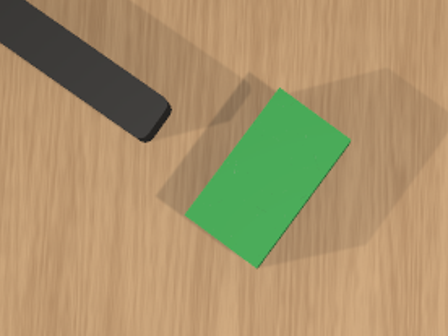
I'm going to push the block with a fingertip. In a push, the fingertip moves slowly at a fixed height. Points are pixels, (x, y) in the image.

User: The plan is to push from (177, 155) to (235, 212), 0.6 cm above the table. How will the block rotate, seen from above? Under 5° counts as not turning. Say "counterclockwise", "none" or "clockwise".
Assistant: counterclockwise
